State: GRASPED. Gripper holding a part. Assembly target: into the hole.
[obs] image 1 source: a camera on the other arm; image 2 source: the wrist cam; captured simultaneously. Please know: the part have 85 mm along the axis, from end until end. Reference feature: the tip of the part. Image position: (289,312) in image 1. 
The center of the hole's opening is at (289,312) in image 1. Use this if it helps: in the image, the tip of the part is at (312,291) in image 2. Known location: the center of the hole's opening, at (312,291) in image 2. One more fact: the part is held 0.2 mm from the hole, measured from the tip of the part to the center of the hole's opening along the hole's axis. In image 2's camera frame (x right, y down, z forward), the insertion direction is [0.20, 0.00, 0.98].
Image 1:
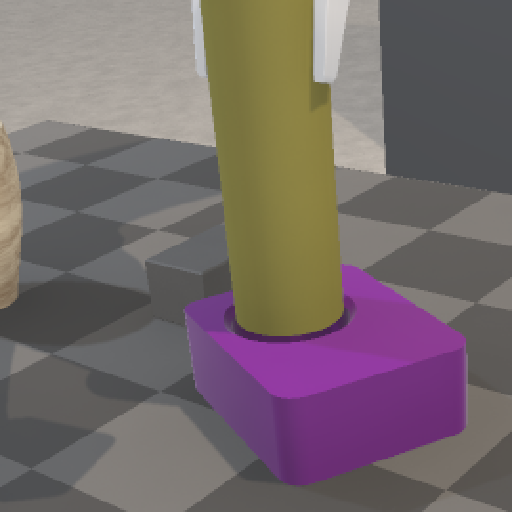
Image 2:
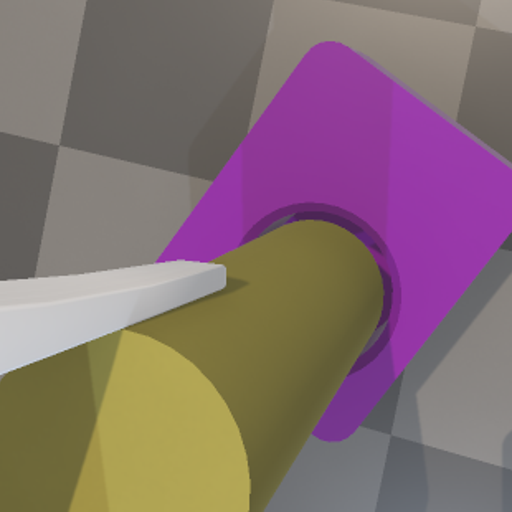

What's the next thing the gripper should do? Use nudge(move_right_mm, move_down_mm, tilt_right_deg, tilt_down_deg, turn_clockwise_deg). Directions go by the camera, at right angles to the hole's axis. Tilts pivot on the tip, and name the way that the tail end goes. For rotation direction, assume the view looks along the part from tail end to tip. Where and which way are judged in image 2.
nudge(0.0, 0.0, 0, 0, 0)
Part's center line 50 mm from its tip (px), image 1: (273,130)
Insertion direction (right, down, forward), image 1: [0.08, 0.87, 0.49]
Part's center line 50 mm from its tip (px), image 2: (228,367)
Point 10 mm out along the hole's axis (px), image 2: (300,303)
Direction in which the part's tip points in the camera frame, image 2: [0.20, 0.00, 0.98]
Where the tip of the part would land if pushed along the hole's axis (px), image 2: (312,291)
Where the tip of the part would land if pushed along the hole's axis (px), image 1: (289,312)

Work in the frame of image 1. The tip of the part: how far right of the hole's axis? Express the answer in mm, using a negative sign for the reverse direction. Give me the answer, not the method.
0.0
